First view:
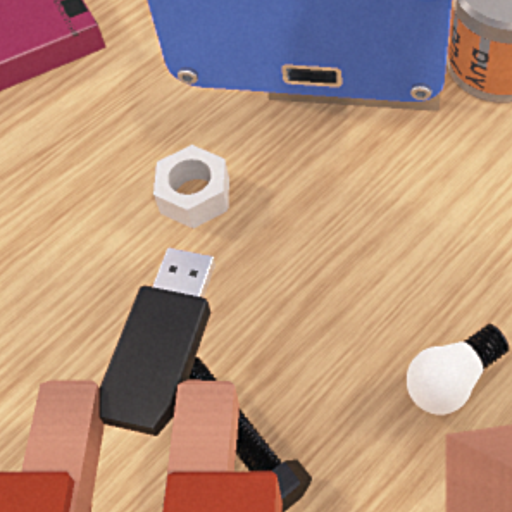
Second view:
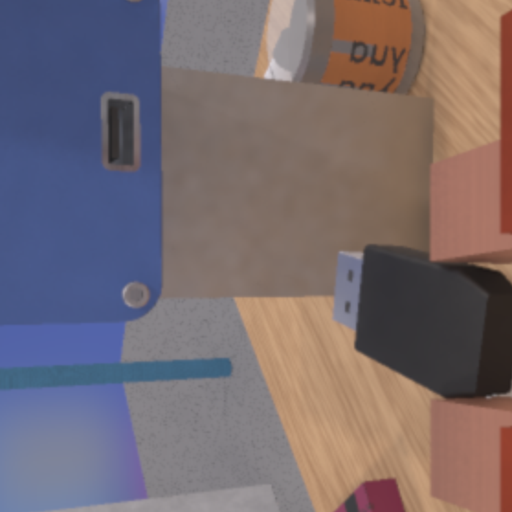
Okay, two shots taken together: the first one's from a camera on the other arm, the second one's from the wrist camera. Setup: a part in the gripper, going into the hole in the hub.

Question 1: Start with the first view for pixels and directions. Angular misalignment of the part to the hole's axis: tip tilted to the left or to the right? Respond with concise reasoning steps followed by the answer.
Tip at [191, 255]
30 mm back along its center line: [151, 365]
If it were straight, that would be at [165, 367]
The difference has a component of 14.9 px to the left
At about 4.35 px/mm, that's 14.9 / 4.35 = 3.4 mm
Its back end leans asin(3.4 / 30) = 7° that way, so its tip points to the right
Answer: right
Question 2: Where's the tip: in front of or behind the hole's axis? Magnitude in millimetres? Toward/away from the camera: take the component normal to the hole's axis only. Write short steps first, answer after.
The first view: tip at [191, 255], hole at [312, 75]
The second view: tip at [346, 286], hole at [120, 132]
Let g be the gap along the axis, d the offset away from the first view's camera, and s the offset to the right in the first view
s ≈ -20.1 mm
In the first view it looks 49.9 mm out along the axis: 0.76 g + 0.64 d + 0.04 s = 49.9
In the second view it looks 41.4 mm across the axis (down is positive): 0.77 d - 0.63 s = 41.4
Solving: g = 35.3 mm, d = 37.3 mm
Answer: behind, 37.3 mm
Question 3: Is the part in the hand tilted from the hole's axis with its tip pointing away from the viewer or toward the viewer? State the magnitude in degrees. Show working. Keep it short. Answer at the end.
If it were straight, the part would be seen about 62° from end-on
It's seen about 65° from end-on
Its back end leans 65 - 62 = 3° away from the viewer, so its tip points toward the viewer
Answer: toward, 3°
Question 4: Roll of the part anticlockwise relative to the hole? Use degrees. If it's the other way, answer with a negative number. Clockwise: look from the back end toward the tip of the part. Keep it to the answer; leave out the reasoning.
-2
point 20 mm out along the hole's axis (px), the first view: [300, 141]
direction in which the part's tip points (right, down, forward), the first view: [0.21, -0.81, 0.55]
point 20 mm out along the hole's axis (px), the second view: [141, 117]
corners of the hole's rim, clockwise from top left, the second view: [107, 98], [133, 100], [134, 165], [108, 164]
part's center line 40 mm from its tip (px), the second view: [477, 336]
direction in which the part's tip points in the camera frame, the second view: [-0.45, -0.21, 0.86]
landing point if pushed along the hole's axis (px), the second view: [276, 278]
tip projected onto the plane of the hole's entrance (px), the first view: [217, 144]
